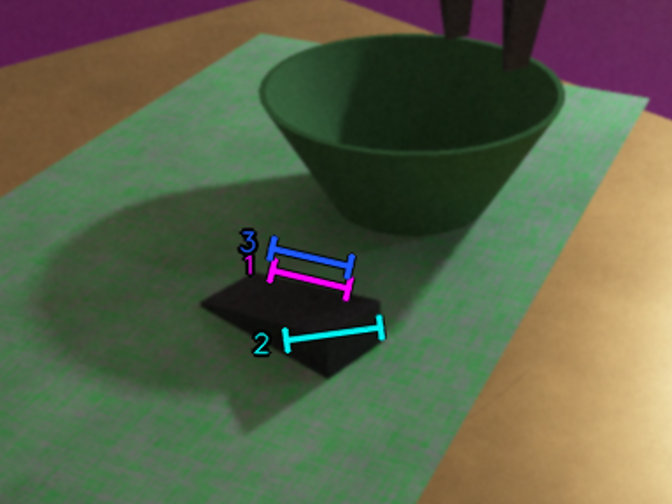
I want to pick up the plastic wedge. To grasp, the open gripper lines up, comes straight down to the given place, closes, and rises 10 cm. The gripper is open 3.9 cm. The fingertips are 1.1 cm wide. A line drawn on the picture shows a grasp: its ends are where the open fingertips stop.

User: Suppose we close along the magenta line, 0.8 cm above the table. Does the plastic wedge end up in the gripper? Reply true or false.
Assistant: false
